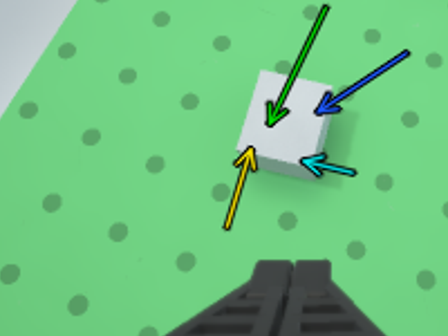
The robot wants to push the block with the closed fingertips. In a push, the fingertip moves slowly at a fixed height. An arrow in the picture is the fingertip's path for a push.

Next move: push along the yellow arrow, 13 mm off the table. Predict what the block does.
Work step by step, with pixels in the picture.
The push goes from (226, 227) to (250, 149).
In the picture, it goes mostly up.
The center of mass is at (288, 126).
The push's line passes left of the center of mass.
Pushing up, left of the center of mass, turns it clockwise.
Answer: It slides, and turns clockwise by about 10° (seen from above).
